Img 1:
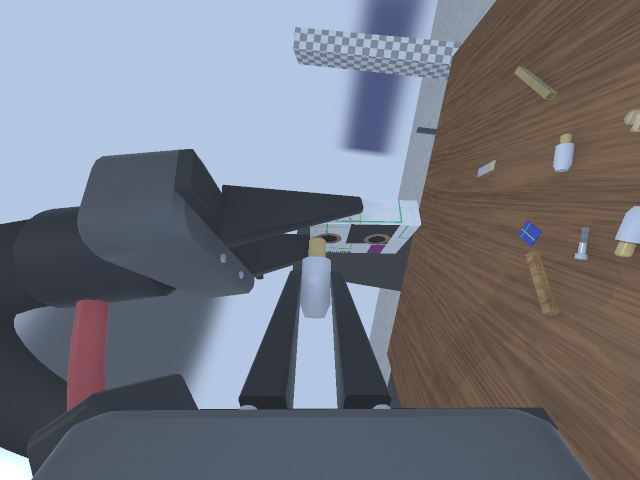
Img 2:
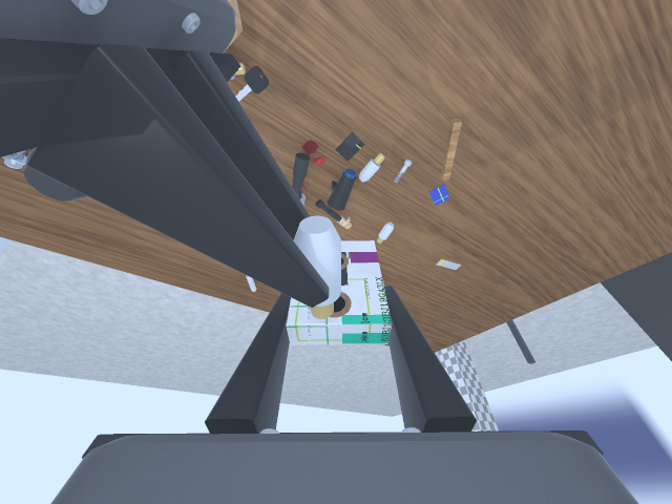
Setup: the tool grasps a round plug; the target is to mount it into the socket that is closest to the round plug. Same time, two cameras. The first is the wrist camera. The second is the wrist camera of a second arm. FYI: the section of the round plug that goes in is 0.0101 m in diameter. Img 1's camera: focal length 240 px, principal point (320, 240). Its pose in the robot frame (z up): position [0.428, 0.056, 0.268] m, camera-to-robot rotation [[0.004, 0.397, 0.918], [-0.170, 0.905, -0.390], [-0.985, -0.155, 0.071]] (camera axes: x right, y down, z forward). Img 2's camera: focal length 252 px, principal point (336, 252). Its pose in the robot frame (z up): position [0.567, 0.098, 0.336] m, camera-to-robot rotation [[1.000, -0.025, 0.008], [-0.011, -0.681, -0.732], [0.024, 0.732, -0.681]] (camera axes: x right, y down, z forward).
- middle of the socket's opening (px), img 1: (328, 238)
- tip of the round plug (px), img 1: (317, 239)
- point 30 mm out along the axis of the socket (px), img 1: (328, 286)
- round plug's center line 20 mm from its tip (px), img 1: (316, 271)
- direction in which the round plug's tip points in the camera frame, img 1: [0.03, -0.92, 0.40]
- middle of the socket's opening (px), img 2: (334, 303)
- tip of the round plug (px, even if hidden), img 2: (322, 311)
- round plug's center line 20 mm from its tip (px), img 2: (320, 279)
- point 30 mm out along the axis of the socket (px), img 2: (332, 252)
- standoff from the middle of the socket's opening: 3 mm
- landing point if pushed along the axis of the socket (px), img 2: (322, 315)
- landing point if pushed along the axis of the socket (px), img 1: (317, 235)

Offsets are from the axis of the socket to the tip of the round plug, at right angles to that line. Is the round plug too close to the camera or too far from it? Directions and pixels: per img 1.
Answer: Too close

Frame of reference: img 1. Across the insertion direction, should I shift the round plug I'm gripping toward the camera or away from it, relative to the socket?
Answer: I should shift it away from the camera.
